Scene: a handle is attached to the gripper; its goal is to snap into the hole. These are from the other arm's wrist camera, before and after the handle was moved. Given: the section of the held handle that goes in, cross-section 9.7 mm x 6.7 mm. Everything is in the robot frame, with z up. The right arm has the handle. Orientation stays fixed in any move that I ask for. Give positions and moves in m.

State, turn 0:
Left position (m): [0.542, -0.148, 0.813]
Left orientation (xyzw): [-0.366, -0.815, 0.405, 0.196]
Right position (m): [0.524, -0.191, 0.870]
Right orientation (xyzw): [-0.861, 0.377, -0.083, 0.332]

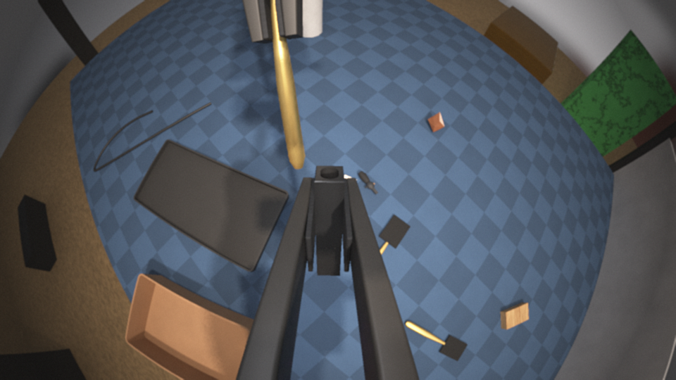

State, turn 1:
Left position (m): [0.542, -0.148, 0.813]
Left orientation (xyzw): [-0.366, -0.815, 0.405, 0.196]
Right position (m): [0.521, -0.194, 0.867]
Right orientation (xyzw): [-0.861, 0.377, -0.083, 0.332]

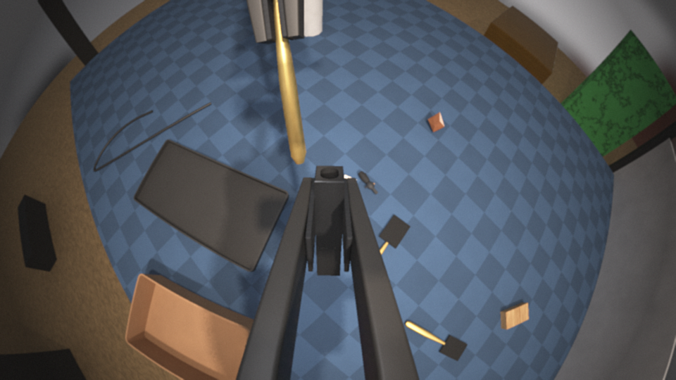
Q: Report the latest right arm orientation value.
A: [-0.861, 0.377, -0.083, 0.332]

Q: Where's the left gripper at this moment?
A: [0.542, -0.148, 0.813]
